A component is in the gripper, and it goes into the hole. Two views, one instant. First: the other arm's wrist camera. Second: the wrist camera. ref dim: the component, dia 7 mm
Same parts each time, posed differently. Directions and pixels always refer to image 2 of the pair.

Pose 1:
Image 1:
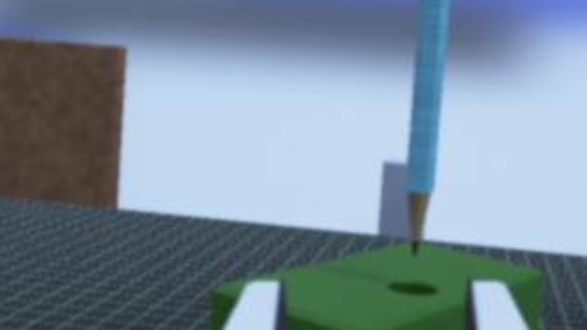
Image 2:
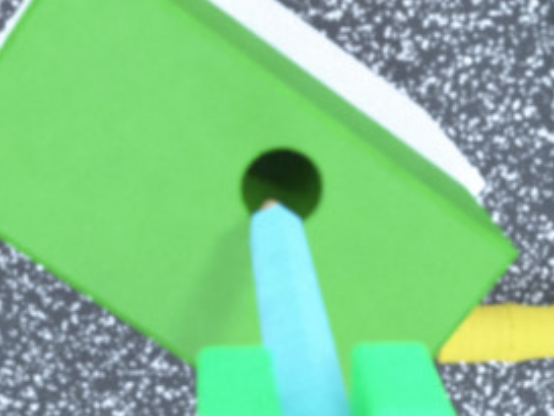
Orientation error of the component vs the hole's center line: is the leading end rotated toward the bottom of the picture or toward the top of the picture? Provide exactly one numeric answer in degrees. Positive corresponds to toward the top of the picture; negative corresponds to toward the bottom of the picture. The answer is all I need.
0

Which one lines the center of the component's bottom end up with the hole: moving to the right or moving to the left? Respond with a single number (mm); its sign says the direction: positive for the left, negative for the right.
-2.2

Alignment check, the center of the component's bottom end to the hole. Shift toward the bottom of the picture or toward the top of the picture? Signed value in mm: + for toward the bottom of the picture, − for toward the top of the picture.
-0.1

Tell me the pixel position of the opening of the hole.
(281, 189)

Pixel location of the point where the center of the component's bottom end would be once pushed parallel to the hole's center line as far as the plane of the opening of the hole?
(267, 190)

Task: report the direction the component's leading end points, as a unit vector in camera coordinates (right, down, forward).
[-0.02, -0.32, 0.95]

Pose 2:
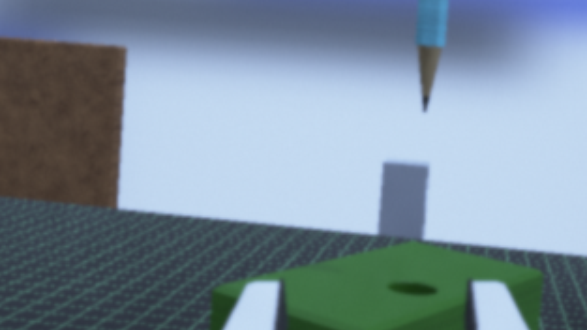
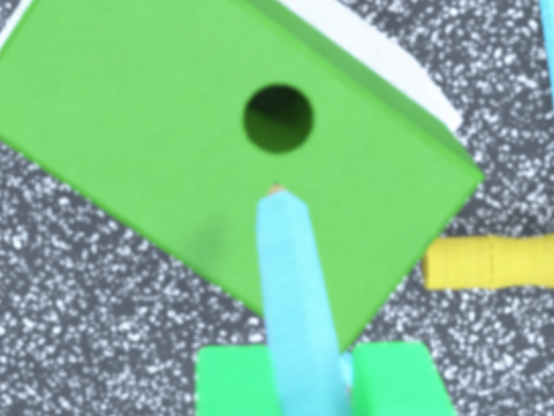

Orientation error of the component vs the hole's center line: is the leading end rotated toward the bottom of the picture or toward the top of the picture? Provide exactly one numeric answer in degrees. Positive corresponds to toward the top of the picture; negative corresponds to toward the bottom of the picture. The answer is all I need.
0

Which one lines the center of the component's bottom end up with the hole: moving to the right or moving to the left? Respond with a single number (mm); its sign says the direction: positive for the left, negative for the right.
-2.2

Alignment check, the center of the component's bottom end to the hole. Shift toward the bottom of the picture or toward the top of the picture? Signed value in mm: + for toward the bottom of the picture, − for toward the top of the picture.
-0.4

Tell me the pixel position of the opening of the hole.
(278, 119)

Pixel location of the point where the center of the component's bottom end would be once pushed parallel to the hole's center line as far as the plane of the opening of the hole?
(265, 121)

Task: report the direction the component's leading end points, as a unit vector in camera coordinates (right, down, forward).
[-0.01, -0.35, 0.94]

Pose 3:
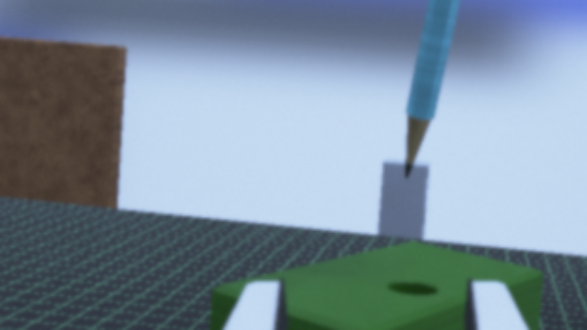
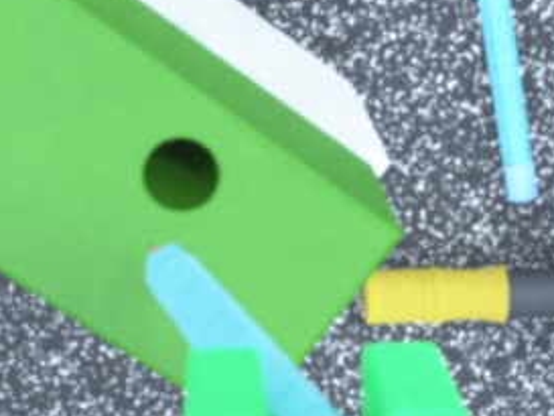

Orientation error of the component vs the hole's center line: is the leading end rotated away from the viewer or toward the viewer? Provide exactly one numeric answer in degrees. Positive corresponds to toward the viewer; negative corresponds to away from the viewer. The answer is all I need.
-8

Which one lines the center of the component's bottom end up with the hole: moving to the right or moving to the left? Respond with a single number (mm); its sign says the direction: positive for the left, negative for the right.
-3.7

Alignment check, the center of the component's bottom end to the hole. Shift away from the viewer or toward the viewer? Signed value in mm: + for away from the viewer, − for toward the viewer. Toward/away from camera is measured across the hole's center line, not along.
-3.8

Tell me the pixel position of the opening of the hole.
(181, 175)

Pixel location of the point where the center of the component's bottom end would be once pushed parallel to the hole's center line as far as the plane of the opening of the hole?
(156, 196)

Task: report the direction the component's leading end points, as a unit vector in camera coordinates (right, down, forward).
[-0.21, -0.24, 0.95]

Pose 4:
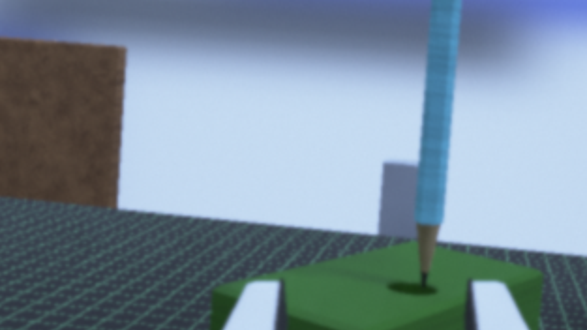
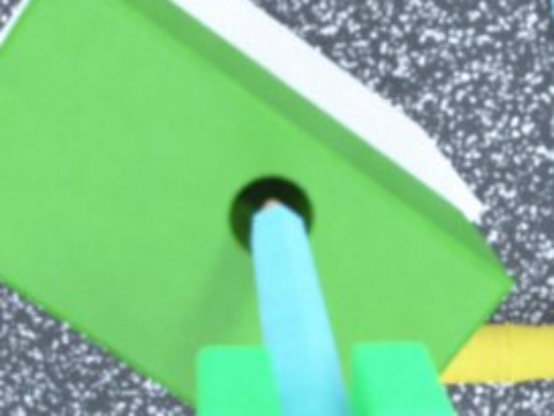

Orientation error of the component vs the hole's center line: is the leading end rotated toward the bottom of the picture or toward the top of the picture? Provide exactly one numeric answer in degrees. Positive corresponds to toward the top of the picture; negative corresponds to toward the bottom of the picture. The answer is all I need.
0

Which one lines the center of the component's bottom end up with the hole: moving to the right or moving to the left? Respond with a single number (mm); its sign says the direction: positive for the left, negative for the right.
-0.1

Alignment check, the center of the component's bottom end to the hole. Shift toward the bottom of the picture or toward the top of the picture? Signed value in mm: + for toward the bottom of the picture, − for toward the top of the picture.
+2.5

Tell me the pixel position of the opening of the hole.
(271, 218)

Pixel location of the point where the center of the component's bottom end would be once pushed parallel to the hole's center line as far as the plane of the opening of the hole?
(271, 201)

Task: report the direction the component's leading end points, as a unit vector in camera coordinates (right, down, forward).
[-0.01, -0.32, 0.95]
